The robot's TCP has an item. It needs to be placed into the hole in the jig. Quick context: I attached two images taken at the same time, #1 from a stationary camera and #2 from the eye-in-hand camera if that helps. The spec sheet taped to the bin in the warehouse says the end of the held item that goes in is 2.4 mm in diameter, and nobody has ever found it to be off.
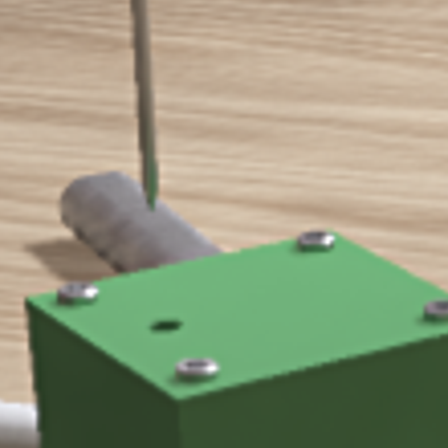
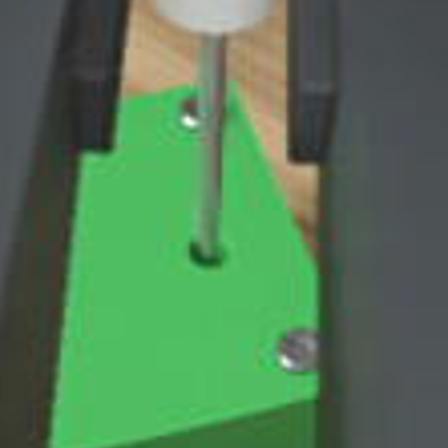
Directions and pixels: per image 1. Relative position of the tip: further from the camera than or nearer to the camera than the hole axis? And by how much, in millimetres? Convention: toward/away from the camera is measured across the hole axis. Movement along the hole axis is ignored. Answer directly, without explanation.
9 mm further
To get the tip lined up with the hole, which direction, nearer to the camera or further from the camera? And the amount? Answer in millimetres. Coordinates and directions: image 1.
9 mm nearer
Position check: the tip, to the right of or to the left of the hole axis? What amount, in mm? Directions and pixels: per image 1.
0 mm
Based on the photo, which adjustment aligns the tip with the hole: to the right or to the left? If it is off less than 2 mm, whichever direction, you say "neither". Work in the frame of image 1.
neither
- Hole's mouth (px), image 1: [164, 325]
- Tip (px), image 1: [151, 211]
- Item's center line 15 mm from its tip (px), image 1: [145, 104]
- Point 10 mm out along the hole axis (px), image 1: [158, 254]
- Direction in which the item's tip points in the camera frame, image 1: [-0.01, 0.91, 0.40]
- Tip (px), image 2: [207, 256]
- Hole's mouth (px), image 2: [210, 250]
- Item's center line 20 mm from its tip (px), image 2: [210, 140]
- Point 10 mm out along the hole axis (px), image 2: [213, 202]
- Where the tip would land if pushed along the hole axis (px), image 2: [203, 317]
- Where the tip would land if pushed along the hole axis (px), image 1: [159, 302]
